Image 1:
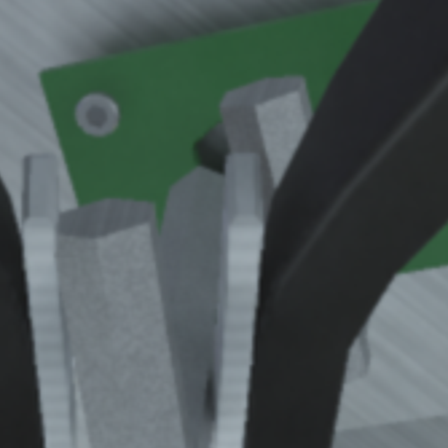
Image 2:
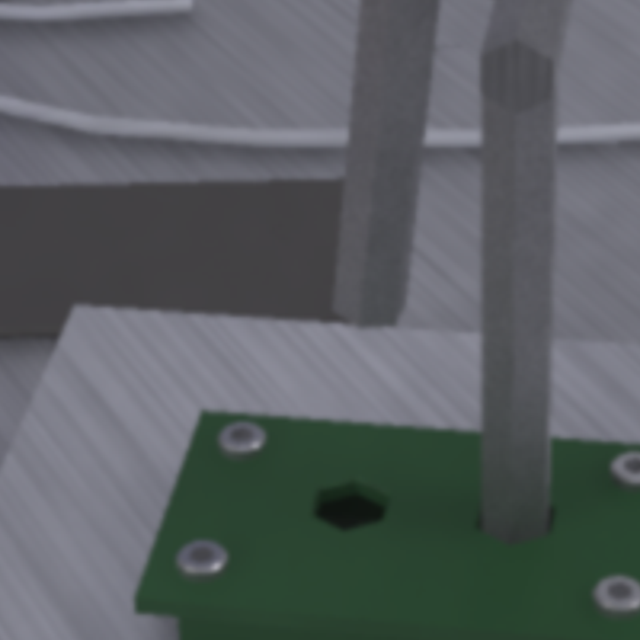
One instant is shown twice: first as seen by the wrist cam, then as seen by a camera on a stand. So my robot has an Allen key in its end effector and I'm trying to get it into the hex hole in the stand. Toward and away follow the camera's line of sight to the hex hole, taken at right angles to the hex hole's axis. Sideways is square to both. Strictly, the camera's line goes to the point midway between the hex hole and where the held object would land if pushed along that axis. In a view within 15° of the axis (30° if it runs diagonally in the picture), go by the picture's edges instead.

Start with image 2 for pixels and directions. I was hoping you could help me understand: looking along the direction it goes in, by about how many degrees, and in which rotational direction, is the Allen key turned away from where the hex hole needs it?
7° clockwise
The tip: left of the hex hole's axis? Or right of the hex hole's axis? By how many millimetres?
Right, 2.5 mm
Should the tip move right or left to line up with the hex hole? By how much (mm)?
Left, 2.5 mm
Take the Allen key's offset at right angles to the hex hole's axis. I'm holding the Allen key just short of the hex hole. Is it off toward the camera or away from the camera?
It's off away from the camera.
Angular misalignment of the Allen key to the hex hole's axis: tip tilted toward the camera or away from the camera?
Away
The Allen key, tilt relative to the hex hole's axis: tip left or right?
Left
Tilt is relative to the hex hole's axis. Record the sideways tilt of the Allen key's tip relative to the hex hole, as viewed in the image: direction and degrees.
Left, 6°
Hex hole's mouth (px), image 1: (227, 157)
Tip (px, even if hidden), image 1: (204, 199)
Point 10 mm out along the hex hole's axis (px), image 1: (212, 190)
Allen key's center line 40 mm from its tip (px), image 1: (173, 380)
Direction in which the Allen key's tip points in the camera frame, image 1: [0.07, -0.42, 0.90]
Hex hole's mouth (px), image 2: (350, 503)
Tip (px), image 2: (369, 311)
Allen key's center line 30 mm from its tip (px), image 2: (397, 30)
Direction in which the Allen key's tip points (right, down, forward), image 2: [-0.06, 0.77, 0.63]
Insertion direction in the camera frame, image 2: [0.04, 0.79, 0.61]
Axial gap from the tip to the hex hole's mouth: 21.1 mm
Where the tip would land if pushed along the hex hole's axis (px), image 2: (374, 486)
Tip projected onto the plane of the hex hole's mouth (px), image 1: (237, 128)
